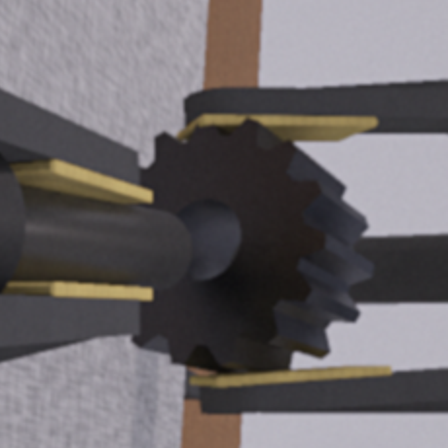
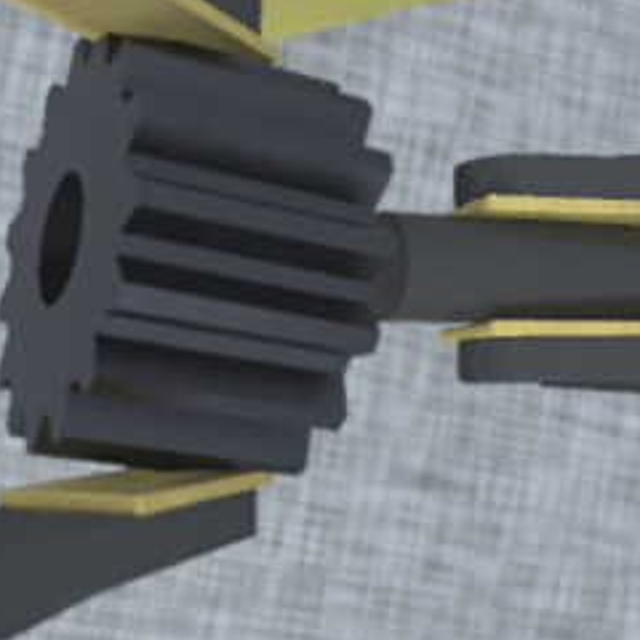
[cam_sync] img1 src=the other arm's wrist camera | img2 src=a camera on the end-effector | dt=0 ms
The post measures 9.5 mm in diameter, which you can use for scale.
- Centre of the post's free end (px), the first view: (156, 250)
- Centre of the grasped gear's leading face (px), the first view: (202, 239)
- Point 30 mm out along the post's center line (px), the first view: (251, 261)
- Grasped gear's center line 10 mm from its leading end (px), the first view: (235, 254)
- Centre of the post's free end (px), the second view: (380, 266)
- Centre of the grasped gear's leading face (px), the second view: (288, 284)
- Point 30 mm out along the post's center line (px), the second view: (33, 252)
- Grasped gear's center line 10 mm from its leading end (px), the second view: (174, 261)
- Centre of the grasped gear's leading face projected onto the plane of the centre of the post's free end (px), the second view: (391, 287)
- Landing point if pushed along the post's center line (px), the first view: (169, 233)
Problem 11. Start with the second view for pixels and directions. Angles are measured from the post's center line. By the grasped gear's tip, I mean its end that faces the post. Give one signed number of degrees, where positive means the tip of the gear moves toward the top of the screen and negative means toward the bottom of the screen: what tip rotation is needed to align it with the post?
8
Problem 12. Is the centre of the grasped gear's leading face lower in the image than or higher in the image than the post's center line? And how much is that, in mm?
Lower, 1.7 mm
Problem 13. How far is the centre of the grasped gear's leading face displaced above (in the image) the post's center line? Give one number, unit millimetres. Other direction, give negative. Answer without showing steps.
-1.7
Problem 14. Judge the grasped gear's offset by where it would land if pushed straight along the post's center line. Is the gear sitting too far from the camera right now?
No
